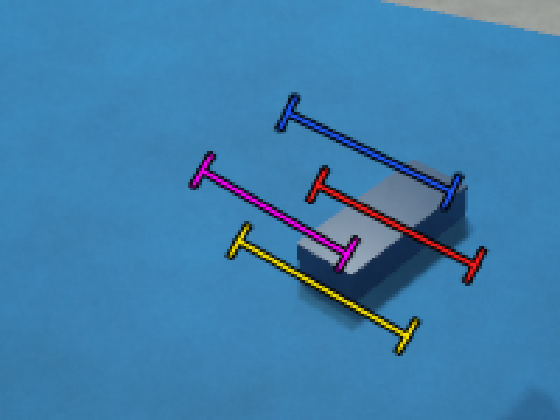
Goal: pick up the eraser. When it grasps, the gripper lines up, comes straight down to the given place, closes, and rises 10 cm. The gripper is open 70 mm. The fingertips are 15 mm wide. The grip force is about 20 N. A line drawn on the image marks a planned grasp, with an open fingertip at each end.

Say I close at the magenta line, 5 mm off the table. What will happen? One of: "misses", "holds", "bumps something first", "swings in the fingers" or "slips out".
bumps something first
